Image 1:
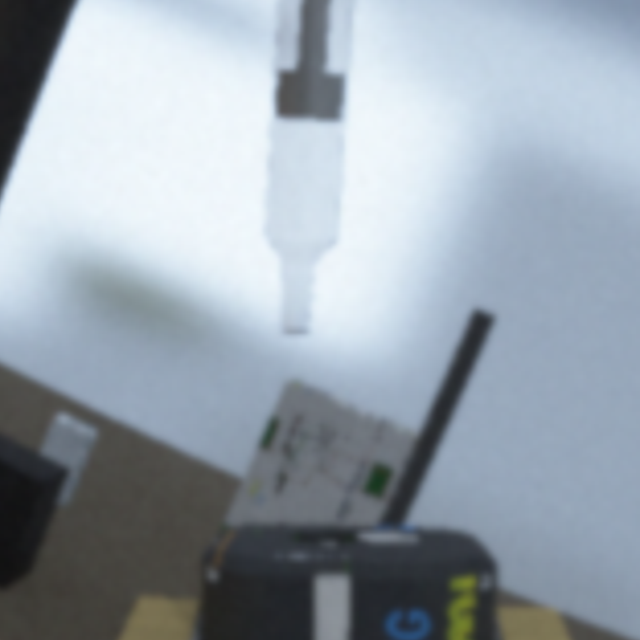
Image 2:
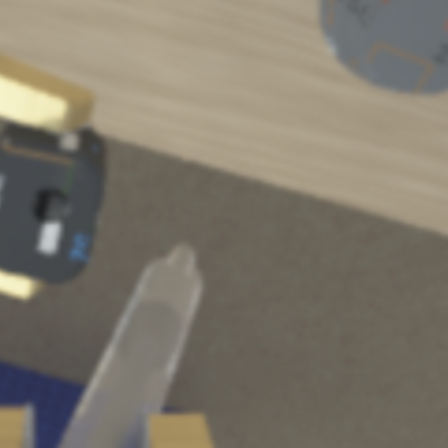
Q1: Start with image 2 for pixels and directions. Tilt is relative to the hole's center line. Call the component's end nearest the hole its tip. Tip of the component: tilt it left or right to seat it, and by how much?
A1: Left by 12°
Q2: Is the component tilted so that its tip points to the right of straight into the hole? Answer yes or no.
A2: yes
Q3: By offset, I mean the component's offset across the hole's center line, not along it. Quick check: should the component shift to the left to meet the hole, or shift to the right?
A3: It should shift to the left.
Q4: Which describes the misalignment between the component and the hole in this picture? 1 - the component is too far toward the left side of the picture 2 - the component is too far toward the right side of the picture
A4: 2
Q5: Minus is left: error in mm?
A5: 25 mm
